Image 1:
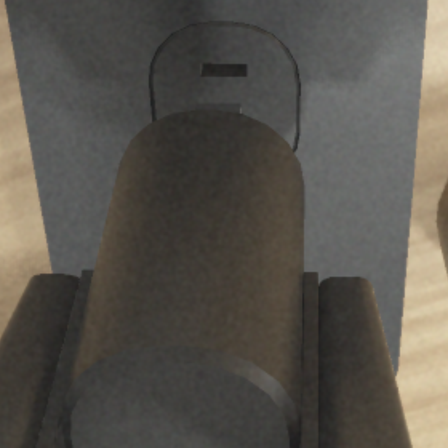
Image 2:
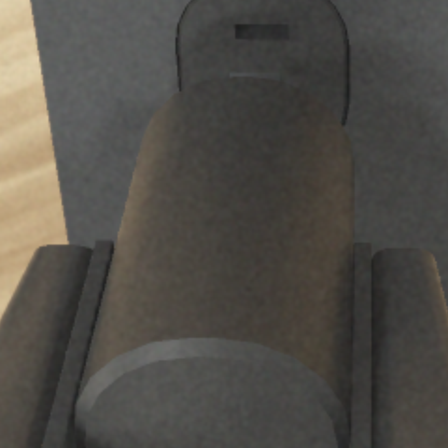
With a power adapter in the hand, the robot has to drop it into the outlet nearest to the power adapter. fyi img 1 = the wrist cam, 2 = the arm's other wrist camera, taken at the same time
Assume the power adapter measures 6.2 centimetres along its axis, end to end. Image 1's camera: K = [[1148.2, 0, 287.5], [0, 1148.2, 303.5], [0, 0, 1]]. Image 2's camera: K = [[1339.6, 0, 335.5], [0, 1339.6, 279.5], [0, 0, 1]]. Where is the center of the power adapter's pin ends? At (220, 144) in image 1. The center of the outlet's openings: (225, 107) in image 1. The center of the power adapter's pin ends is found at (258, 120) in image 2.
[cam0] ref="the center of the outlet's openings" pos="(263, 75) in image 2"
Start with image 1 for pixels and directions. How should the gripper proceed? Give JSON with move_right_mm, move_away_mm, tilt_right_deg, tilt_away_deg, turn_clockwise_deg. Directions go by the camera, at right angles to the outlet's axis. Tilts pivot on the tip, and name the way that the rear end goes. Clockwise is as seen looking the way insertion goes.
{"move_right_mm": 0.0, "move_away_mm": 0.3, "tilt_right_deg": 0, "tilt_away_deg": 0, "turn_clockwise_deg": 0}
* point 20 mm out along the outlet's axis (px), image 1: (216, 181)
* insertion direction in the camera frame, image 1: [0.02, -0.65, 0.76]
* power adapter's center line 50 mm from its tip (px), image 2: (224, 390)
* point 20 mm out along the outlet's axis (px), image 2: (253, 157)
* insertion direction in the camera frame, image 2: [0.02, -0.62, 0.79]
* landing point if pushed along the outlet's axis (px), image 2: (263, 77)
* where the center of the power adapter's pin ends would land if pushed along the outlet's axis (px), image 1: (225, 105)
